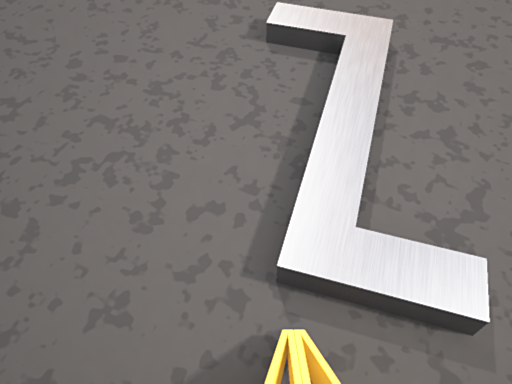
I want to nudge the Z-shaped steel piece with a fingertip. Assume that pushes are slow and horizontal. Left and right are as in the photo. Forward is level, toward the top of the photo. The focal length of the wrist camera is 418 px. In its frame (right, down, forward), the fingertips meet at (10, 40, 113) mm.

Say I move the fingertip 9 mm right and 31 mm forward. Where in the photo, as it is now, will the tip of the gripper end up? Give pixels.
(316, 240)

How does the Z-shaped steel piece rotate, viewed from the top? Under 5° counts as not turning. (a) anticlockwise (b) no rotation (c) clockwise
b

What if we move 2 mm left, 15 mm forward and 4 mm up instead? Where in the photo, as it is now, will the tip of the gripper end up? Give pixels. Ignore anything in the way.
(284, 282)
